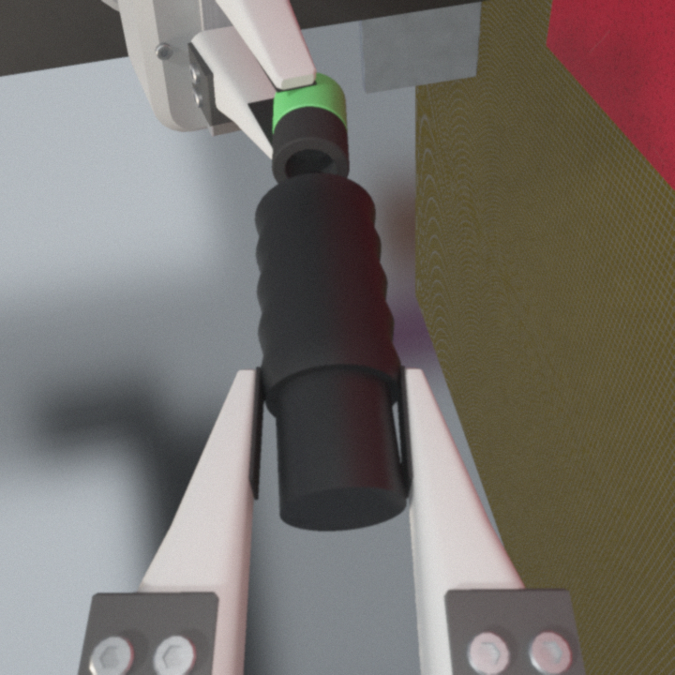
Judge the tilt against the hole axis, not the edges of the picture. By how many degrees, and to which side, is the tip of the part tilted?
3° to the left

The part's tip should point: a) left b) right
b

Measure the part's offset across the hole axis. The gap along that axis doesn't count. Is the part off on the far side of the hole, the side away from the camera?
Yes

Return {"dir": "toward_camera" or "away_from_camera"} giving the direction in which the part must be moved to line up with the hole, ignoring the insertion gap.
{"dir": "toward_camera"}
